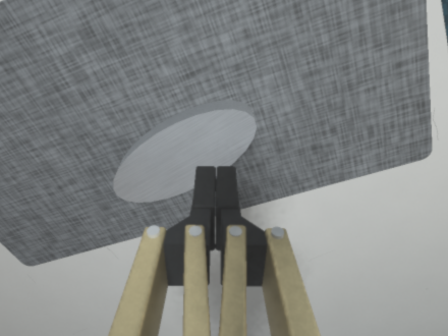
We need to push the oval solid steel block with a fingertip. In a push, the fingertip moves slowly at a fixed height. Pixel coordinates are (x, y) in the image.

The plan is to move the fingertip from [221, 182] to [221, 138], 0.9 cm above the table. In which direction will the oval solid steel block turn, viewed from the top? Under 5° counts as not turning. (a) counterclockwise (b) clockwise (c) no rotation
a
